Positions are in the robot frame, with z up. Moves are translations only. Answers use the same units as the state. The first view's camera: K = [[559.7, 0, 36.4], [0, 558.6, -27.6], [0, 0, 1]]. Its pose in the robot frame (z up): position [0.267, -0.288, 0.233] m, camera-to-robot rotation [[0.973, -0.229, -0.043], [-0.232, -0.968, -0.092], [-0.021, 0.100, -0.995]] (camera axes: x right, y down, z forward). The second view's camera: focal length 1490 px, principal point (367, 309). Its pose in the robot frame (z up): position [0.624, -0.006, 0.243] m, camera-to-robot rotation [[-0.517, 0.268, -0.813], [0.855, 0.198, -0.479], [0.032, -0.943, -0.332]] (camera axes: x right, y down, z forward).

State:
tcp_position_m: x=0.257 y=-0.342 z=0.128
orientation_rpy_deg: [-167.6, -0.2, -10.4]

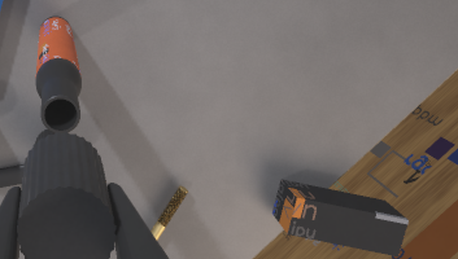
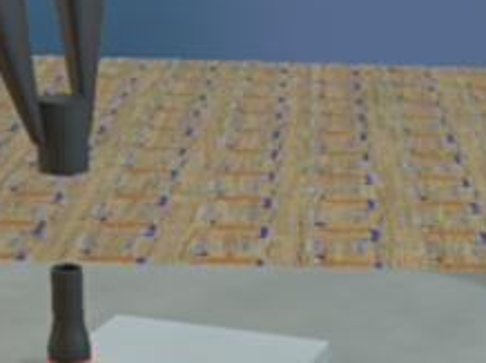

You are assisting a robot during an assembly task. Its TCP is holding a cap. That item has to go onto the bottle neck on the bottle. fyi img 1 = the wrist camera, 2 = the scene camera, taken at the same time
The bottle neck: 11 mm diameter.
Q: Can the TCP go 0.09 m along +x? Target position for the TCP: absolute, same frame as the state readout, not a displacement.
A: x=0.347 y=-0.342 z=0.128
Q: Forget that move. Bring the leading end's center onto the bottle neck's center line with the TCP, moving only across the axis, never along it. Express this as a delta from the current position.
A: x=0.000 y=0.000 z=0.000
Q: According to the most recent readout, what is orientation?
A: [-167.6, -0.2, -10.4]
